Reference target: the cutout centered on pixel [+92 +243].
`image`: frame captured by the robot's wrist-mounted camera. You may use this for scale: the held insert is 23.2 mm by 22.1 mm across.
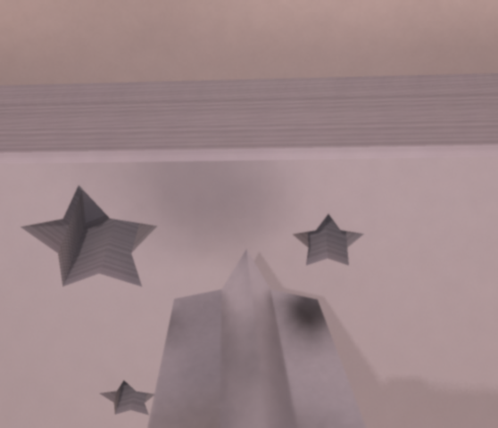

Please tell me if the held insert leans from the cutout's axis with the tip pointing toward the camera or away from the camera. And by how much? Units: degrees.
Away, 26 deg
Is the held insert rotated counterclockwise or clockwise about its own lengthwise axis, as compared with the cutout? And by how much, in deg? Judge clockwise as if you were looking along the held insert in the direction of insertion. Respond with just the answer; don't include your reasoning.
Clockwise, 3 deg
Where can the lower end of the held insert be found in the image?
x=245, y=321
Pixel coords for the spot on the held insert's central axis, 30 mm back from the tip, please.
x=252, y=406
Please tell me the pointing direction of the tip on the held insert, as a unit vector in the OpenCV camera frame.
[-0.01, -0.21, 0.98]
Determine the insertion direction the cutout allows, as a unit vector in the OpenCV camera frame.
[0.07, -0.61, 0.79]
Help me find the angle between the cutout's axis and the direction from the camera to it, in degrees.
42 deg
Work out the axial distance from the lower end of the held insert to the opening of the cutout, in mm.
16.9 mm
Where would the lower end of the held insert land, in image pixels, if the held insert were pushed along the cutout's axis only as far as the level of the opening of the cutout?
x=250, y=253
